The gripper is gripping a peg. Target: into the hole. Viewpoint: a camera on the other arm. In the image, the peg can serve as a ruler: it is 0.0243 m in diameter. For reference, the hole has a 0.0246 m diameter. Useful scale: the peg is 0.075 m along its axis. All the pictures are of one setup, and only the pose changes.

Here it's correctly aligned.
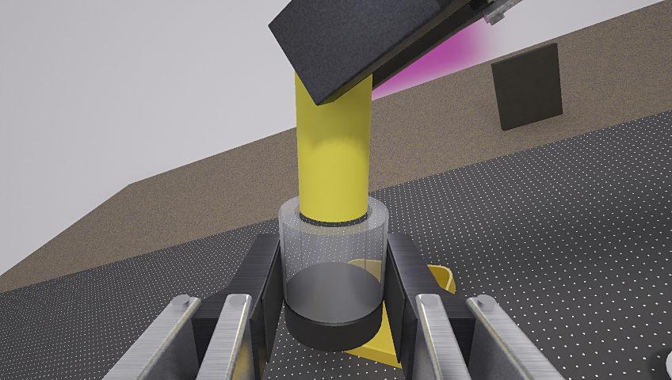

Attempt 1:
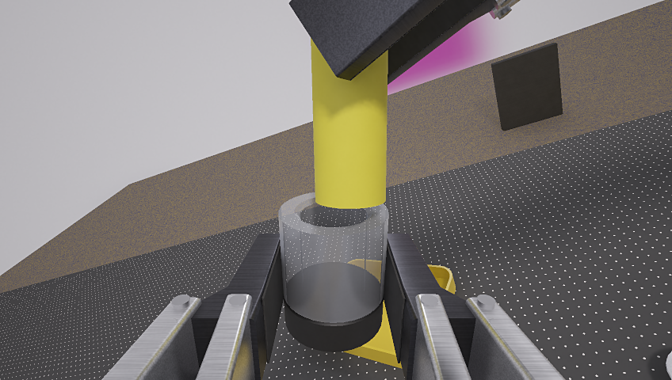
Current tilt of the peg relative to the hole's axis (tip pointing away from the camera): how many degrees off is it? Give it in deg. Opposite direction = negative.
-8
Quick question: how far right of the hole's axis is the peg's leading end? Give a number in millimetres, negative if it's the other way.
6
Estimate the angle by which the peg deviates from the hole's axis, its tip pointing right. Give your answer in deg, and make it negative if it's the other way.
1
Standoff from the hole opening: 5 mm

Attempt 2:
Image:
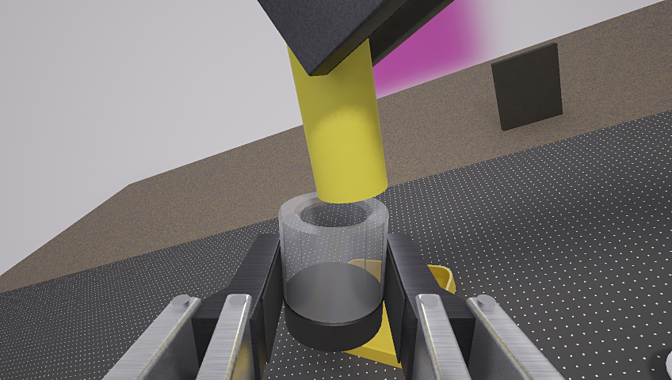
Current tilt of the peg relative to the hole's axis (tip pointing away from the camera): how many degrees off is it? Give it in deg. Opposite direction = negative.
-1
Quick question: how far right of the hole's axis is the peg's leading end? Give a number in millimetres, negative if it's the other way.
7
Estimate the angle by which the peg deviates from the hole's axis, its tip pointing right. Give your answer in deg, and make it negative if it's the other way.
10
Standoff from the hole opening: 9 mm

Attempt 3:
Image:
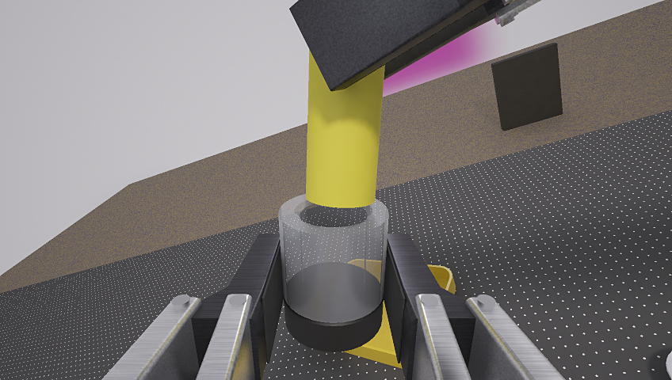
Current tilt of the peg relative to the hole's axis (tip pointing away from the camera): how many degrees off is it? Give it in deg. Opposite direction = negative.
-6
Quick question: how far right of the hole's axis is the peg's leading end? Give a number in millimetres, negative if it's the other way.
2
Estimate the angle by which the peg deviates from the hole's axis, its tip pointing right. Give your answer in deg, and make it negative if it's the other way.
-2
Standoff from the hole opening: 5 mm

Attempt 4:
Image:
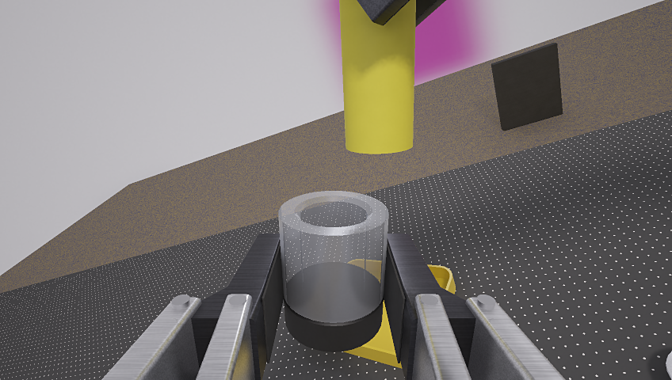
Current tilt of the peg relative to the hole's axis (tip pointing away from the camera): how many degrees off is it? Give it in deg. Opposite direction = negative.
-1
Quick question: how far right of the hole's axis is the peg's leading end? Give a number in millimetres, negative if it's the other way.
16
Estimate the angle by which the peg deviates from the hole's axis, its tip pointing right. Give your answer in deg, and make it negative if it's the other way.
3
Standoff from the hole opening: 21 mm

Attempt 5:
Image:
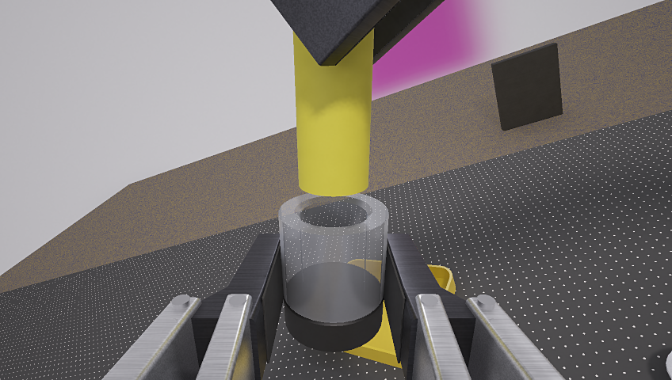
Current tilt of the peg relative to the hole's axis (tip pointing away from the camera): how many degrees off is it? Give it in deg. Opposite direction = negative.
0
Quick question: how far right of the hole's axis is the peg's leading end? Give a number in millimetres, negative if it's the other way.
0
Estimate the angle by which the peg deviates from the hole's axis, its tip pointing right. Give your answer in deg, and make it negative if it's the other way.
0
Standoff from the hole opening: 10 mm

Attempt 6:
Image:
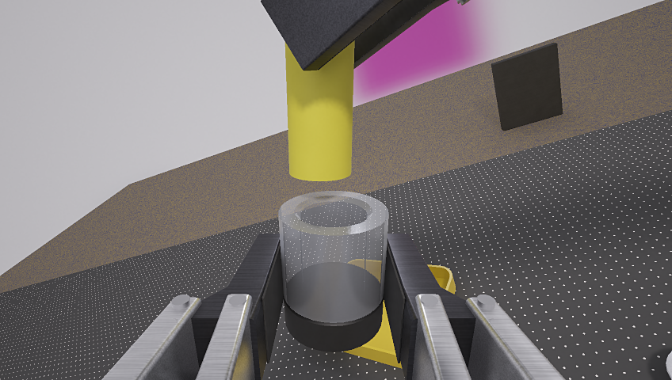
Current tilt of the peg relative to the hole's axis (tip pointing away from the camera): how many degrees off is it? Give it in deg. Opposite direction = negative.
-2
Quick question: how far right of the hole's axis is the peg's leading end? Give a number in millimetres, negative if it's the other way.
-5
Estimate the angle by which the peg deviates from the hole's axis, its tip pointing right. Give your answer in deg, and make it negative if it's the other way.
-1
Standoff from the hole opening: 9 mm

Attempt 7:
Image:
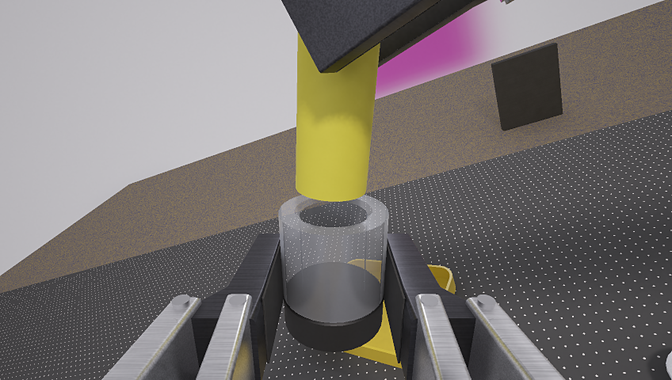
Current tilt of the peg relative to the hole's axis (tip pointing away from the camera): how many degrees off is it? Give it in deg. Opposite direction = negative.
1
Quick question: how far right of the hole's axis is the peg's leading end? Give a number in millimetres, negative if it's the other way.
-1
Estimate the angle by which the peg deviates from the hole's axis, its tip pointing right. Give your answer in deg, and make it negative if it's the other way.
-3
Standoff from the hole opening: 9 mm
